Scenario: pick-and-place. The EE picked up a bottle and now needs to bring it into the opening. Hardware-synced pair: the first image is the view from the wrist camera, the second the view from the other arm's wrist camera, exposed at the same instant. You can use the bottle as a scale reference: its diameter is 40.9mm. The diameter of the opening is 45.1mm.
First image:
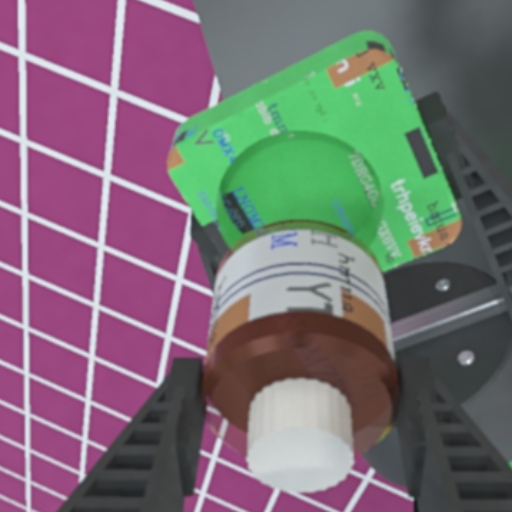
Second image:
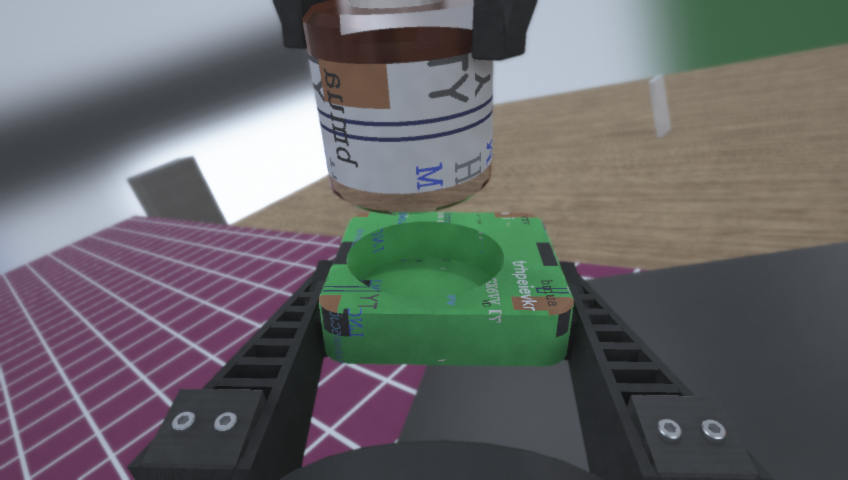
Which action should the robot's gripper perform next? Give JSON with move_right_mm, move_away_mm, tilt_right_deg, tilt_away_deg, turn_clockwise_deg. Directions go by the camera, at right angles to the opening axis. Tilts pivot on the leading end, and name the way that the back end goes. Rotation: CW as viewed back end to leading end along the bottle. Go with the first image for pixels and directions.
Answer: {"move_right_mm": 0.1, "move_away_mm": -6.9, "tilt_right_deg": 0, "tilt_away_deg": -5, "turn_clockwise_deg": 0}

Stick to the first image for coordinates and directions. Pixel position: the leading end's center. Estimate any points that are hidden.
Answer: (299, 284)

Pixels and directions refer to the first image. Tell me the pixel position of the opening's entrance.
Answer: (299, 210)

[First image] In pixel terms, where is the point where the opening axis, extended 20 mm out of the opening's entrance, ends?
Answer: (299, 249)

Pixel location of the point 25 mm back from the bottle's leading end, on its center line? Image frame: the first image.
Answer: (299, 355)

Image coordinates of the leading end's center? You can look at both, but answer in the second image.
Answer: (411, 179)

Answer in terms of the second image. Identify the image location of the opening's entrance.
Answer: (425, 254)

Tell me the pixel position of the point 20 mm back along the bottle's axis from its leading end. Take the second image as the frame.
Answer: (405, 102)

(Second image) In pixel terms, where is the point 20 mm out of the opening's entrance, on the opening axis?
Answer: (424, 189)

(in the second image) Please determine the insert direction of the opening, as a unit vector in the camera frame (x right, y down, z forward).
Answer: [0.01, 0.89, 0.45]

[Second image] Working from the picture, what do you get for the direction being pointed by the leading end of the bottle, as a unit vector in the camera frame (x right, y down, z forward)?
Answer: [0.05, 0.85, 0.52]

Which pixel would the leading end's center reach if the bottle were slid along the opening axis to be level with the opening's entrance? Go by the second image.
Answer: (413, 264)

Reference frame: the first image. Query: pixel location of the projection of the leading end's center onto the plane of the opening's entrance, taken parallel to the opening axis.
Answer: (299, 233)
